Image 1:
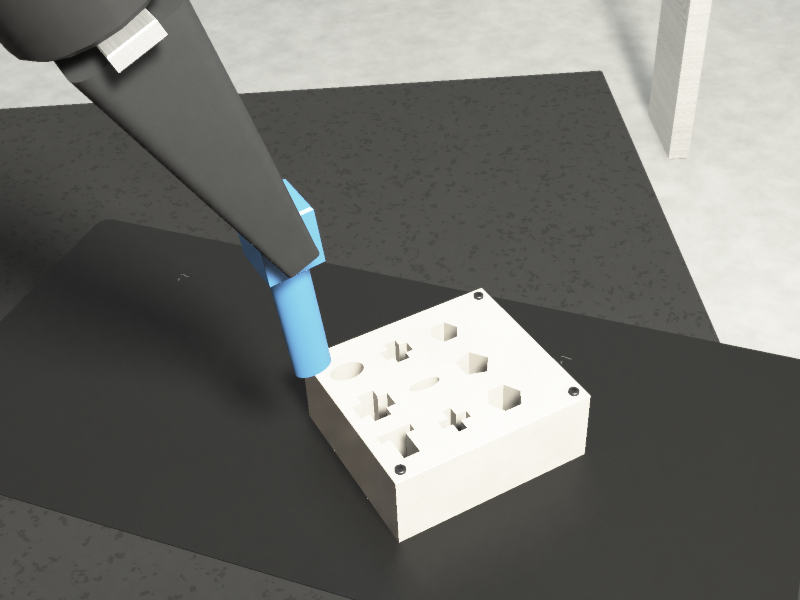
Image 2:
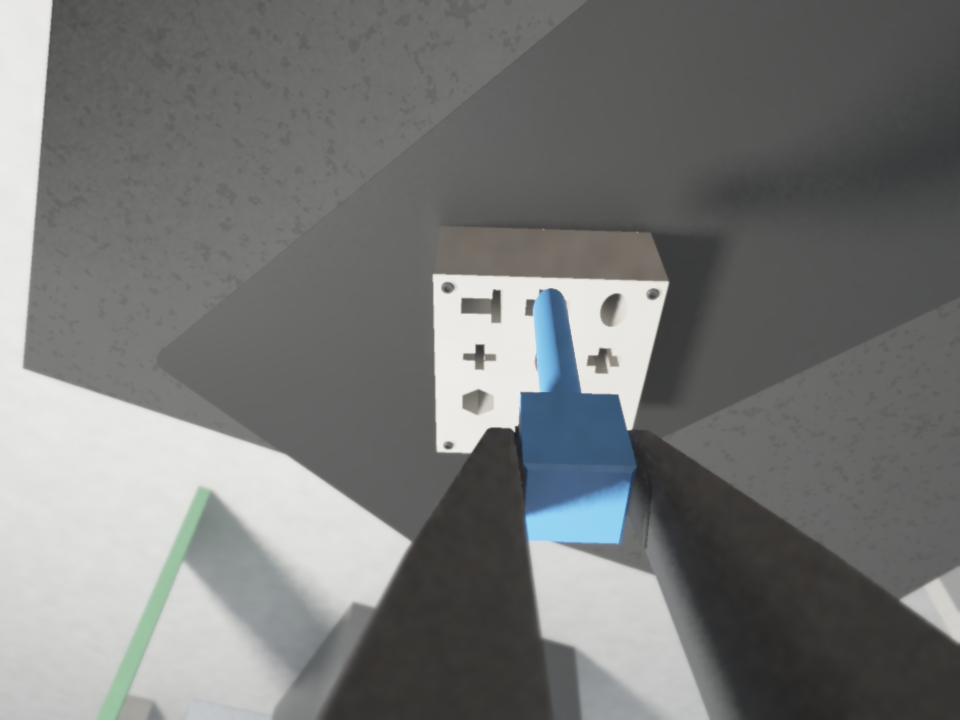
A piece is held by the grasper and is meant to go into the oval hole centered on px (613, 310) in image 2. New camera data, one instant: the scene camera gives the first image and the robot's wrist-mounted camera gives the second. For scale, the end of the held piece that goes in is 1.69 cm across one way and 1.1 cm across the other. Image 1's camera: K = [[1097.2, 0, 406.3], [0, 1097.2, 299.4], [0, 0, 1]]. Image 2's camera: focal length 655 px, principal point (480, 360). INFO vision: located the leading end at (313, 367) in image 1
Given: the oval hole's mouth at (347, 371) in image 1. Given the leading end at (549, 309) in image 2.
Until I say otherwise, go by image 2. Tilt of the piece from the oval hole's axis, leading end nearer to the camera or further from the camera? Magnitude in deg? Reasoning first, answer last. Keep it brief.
If it were straight, the piece would be seen about 36° from end-on
It's seen about 30° from end-on
Its rear end leans 36 - 30 = 6° nearer to the camera, so its leading end points further from the camera
Final answer: further, 6°
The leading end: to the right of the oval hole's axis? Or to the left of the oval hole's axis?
left
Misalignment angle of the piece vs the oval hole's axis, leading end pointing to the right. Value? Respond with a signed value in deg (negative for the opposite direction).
-1
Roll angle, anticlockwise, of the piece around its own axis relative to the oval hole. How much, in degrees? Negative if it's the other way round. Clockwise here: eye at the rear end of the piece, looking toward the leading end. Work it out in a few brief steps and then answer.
Across its leading end, its midline runs from (536, 309) to (562, 309)
Matched to the oval hole, that would run from (536, 308) to (562, 309)
So it's rolled about 1° anticlockwise
Final answer: 1
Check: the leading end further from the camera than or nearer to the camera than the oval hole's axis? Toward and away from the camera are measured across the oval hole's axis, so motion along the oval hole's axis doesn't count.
nearer
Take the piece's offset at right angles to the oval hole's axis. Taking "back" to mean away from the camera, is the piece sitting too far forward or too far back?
too far forward
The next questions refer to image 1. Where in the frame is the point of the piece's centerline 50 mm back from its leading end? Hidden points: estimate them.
(290, 281)
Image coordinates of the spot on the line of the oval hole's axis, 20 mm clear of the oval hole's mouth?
(344, 339)
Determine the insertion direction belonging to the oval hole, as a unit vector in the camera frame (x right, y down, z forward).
[0.03, 0.77, 0.64]
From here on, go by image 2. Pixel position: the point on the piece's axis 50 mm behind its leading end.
(561, 401)
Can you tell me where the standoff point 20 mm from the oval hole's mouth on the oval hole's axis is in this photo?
(621, 340)
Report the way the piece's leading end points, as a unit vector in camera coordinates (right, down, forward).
[0.03, -0.55, 0.83]
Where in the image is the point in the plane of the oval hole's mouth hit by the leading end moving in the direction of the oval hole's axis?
(542, 245)
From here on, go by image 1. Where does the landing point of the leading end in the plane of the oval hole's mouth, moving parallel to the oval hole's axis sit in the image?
(321, 436)
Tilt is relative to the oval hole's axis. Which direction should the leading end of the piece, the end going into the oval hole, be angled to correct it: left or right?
left
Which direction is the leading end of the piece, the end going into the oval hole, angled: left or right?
right
